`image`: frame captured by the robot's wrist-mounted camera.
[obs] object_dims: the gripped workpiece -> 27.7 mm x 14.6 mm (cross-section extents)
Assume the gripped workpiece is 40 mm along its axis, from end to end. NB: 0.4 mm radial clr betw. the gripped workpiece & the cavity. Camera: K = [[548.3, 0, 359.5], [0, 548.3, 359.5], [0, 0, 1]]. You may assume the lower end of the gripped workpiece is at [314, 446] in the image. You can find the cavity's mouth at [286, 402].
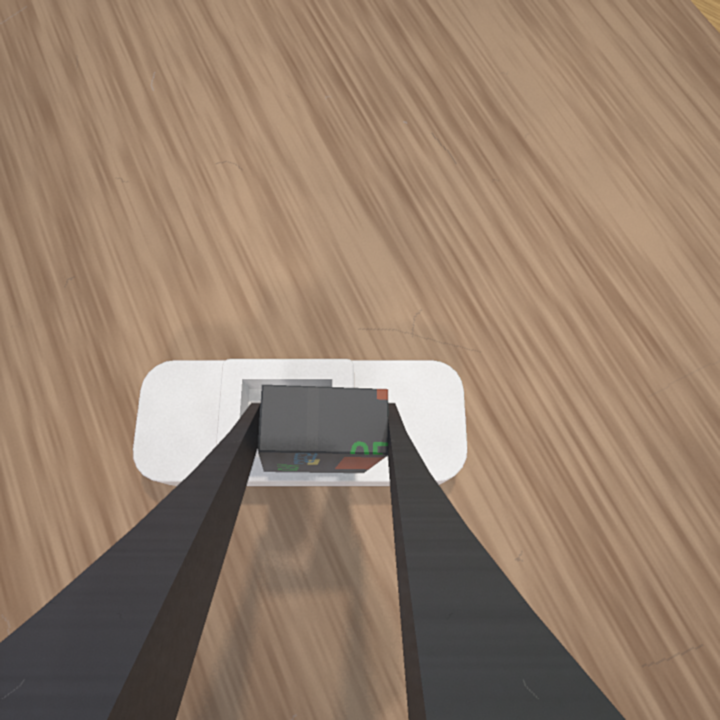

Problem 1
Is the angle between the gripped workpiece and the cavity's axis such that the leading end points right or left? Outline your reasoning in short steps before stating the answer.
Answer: Leading end at [314, 446]
30 mm back along its center line: [322, 427]
If it were straight, that would be at [304, 426]
The difference has a component of 17.5 px right
At about 4.34 px/mm, that's 17.5 / 4.34 = 4.0 mm
Its top leans asin(4.0 / 30) = 8° that way, so its leading end points left
Final answer: Left
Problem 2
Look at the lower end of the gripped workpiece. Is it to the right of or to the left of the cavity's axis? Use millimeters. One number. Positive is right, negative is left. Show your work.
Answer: Leading end at [314, 446], cavity at [286, 402]
Gap along the axis ≈ 11.8 mm
Pushed straight in, it lands at [317, 452]
Its miss has a component of 33.2 px right
Scale that way ≈ 3.26 px/mm
Offset = 33.2 / 3.26 = 10.2 mm
Final answer: 10.2
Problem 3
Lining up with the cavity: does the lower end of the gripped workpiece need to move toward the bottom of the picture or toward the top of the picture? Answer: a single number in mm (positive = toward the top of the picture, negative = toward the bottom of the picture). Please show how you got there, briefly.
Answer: Leading end at [314, 446], cavity at [286, 402]
Gap along the axis ≈ 11.8 mm
Pushed straight in, it lands at [317, 452]
Its miss has a component of 50.1 px toward the bottom of the picture
Scale that way ≈ 3.22 px/mm
Offset = 50.1 / 3.22 = 15.6 mm
Final answer: 15.6
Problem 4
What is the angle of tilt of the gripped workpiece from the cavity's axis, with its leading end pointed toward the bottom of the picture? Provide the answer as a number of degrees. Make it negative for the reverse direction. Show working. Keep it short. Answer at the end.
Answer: Leading end at [314, 446]
30 mm back along its center line: [322, 427]
If it were straight, that would be at [304, 426]
The difference has a component of 1.1 px toward the bottom of the picture
At about 4.29 px/mm, that's 1.1 / 4.29 = 0.3 mm
Its top leans asin(0.3 / 30) = 1° that way, so its leading end points toward the top of the picture
Final answer: -1
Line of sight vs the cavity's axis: 16°
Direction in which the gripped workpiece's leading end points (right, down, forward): [-0.13, 0.30, 0.94]
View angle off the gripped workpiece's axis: 9°
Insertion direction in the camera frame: [0.00, 0.31, 0.95]
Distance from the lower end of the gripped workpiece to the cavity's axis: 18.6 mm
